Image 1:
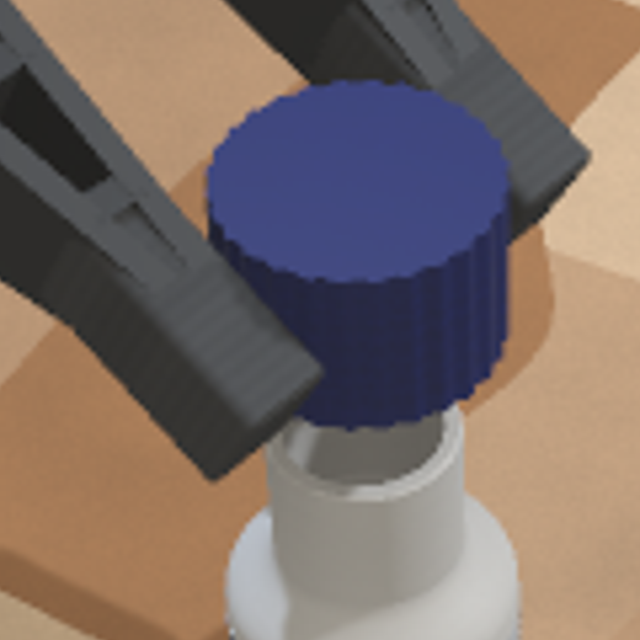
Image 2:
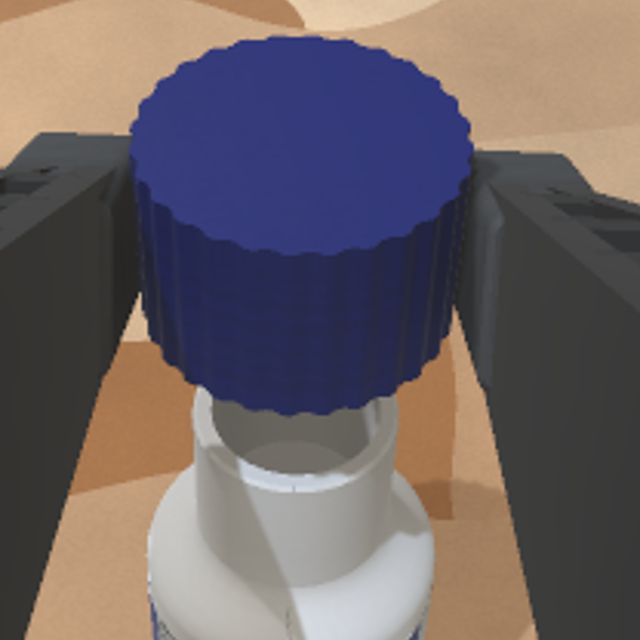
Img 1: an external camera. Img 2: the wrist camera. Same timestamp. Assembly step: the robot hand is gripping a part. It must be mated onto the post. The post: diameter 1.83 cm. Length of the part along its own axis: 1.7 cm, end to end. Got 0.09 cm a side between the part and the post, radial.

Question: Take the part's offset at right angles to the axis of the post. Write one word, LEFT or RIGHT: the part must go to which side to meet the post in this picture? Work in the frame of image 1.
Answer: LEFT
